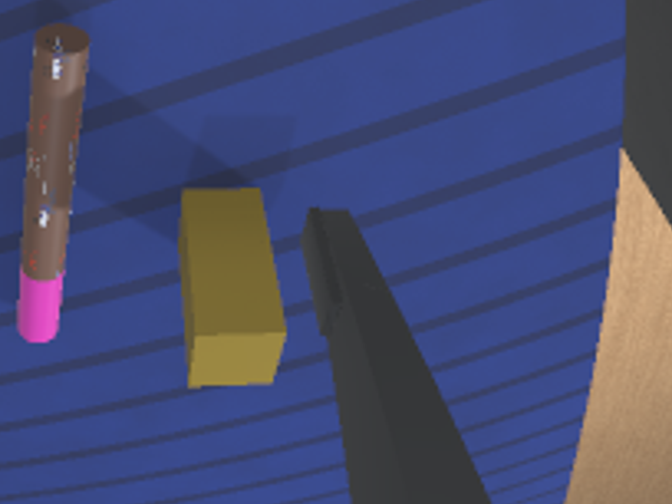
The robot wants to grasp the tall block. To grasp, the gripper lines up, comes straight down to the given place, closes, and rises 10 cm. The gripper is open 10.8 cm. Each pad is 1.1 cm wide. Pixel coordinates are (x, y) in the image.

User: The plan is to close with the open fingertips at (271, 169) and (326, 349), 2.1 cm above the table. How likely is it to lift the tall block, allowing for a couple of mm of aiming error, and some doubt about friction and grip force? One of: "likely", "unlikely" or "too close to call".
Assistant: unlikely
